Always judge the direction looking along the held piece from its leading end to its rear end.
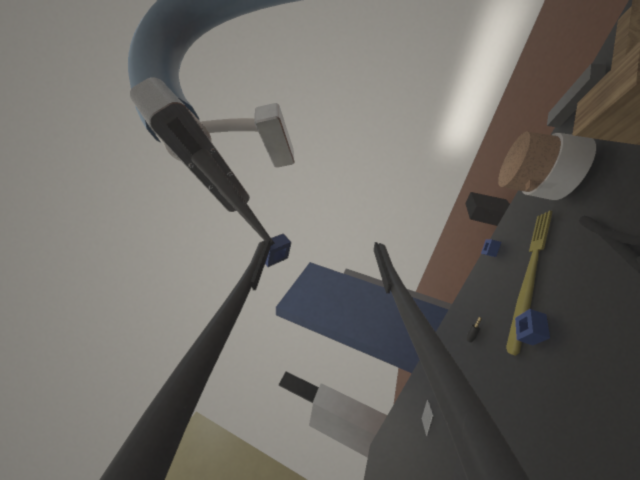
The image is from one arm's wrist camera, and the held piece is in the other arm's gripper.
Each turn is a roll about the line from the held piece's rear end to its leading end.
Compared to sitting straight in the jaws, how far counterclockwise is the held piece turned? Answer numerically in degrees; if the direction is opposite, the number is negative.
-30
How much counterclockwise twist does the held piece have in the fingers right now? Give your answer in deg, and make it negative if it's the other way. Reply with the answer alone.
-30
